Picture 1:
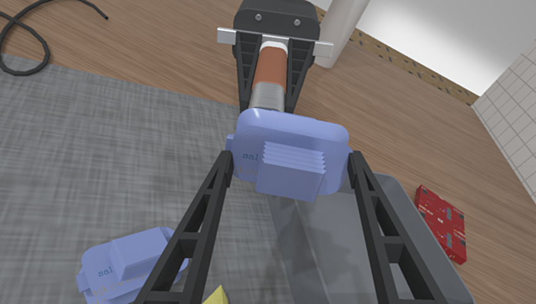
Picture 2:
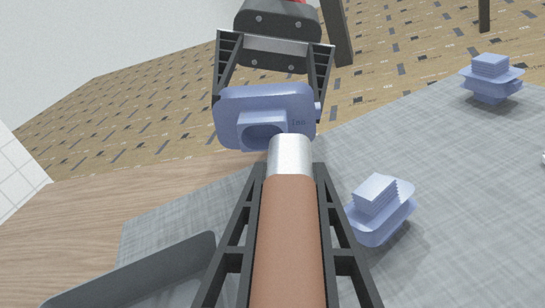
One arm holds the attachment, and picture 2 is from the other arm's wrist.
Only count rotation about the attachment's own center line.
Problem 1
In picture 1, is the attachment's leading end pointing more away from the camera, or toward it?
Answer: away
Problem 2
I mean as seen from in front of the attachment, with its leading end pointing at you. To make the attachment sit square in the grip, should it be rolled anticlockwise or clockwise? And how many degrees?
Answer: clockwise, 13°
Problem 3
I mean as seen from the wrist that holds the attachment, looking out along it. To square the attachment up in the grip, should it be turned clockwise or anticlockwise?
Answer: anticlockwise
